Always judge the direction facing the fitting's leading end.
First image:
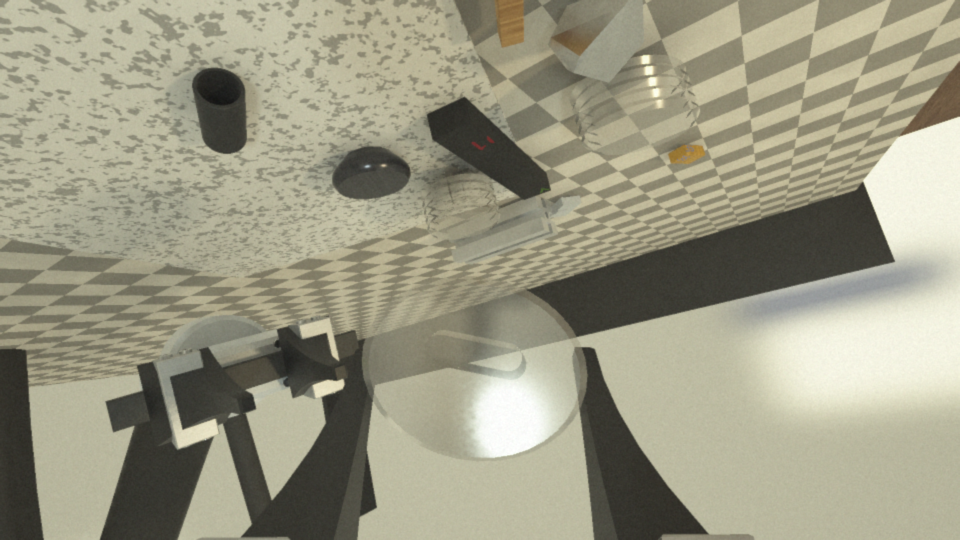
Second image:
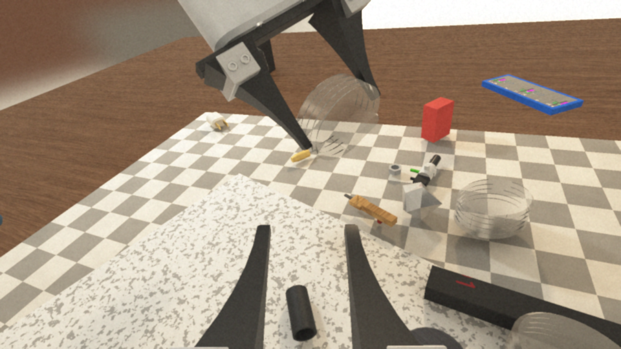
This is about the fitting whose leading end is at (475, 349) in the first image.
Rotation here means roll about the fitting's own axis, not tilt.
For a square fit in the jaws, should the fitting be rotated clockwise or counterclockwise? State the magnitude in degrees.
clockwise, 12°
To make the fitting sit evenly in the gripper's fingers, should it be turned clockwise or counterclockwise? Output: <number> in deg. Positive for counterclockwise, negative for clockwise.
-12
